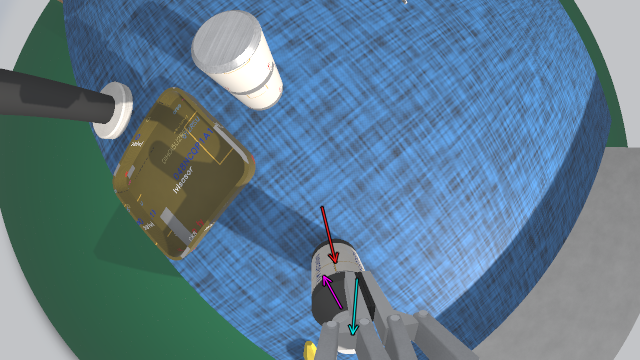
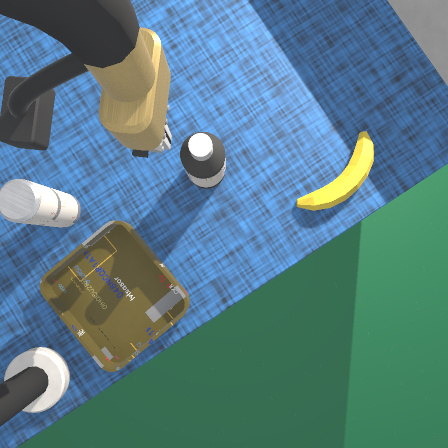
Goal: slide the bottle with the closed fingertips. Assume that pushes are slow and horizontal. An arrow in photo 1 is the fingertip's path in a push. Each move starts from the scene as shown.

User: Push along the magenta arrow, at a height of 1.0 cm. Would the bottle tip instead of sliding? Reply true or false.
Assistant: false

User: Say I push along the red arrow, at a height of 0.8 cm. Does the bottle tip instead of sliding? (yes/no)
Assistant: no
